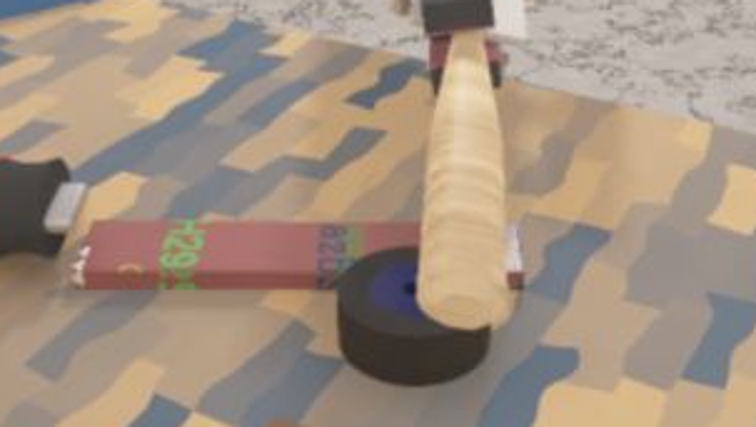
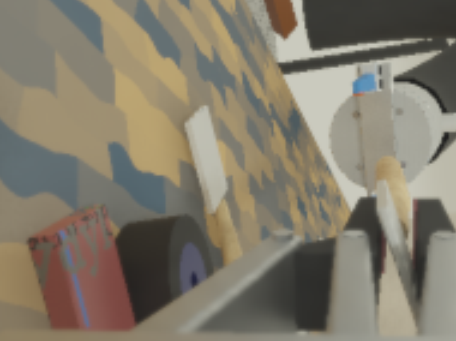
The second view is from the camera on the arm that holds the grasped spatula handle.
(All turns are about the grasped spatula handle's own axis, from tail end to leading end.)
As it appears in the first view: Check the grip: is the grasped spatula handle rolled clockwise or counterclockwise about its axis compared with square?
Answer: clockwise

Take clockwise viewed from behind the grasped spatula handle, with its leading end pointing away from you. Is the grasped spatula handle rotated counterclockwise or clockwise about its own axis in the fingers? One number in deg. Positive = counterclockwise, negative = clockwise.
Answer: +19
